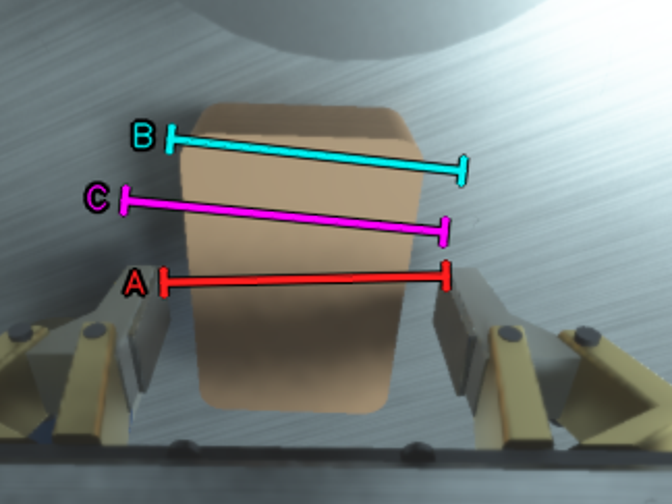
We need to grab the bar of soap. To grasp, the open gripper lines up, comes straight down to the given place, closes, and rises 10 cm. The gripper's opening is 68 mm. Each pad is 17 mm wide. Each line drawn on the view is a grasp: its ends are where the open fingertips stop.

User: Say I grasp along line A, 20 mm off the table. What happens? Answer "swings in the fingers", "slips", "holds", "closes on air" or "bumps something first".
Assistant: holds
